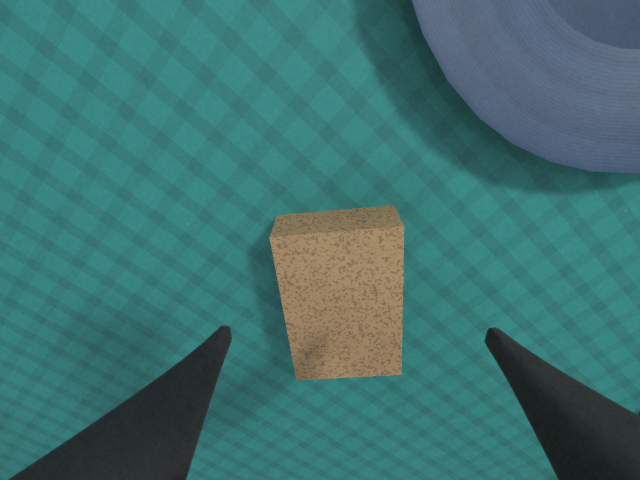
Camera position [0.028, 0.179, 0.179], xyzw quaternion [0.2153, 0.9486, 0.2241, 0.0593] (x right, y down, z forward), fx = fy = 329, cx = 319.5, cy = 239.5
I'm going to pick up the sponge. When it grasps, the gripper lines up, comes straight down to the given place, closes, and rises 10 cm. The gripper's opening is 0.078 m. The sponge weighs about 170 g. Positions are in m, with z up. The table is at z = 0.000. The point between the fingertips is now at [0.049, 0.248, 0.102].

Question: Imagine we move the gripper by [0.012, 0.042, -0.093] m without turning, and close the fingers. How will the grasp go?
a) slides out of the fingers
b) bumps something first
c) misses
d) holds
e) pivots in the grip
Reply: b
